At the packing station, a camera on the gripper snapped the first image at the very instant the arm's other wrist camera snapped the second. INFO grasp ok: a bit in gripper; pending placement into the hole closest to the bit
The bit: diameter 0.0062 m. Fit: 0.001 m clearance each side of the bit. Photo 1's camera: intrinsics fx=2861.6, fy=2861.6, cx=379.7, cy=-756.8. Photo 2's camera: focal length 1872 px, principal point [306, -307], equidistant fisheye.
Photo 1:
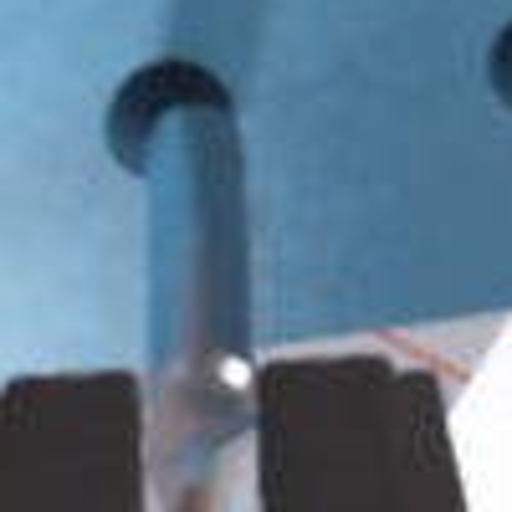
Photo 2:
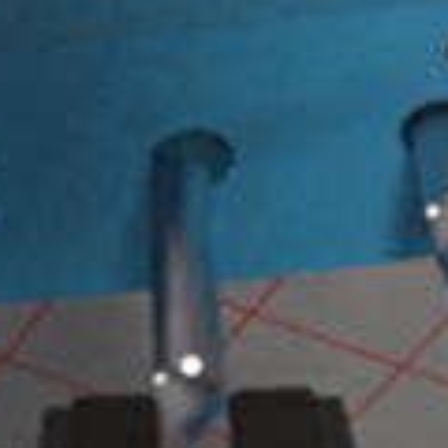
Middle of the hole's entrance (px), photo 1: [170, 121]
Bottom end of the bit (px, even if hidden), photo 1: [195, 144]
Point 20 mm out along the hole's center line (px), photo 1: [173, 276]
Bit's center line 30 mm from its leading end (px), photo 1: [202, 428]
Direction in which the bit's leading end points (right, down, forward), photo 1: [-0.08, -0.19, 0.98]
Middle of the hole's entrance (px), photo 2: [193, 162]
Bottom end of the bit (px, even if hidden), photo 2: [178, 180]
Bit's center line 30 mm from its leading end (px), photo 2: [190, 402]
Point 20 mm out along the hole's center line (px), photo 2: [201, 308]
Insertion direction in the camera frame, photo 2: [-0.08, -0.47, 0.88]
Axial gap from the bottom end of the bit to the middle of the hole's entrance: 2.9 mm
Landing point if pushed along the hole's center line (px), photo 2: [177, 160]
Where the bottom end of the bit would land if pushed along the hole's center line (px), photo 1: [194, 124]
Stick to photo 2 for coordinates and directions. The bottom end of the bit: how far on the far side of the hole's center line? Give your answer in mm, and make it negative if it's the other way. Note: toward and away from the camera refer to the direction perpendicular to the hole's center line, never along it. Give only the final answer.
-0.3
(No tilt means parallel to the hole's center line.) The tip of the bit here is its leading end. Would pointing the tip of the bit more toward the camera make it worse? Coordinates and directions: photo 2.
No
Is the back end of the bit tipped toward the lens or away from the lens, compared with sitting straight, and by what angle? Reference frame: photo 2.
Toward the lens, 3°
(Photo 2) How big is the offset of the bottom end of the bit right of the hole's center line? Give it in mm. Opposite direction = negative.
-1.5
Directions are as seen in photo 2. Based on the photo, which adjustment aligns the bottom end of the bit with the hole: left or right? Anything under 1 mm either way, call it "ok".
Right
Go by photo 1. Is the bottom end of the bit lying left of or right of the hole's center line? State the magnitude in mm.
Right, 1.5 mm
